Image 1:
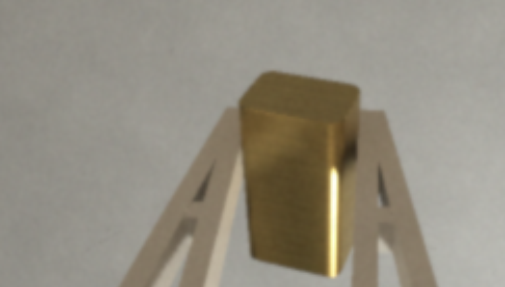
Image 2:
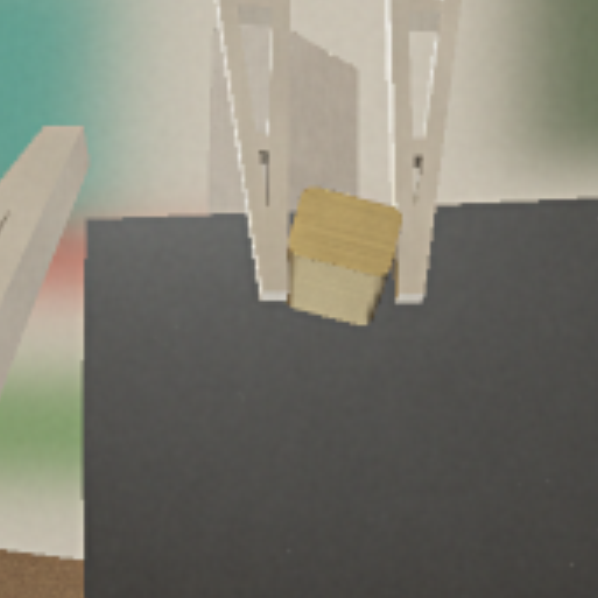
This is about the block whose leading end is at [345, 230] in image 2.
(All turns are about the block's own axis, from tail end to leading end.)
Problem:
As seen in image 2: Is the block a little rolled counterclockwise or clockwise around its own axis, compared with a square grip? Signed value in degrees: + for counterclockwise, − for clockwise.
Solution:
-14.7
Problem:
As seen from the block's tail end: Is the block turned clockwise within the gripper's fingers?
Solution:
no
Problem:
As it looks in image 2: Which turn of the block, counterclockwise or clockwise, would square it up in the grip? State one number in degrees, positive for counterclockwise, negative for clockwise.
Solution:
14.7
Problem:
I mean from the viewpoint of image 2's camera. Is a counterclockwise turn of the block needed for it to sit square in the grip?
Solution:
yes
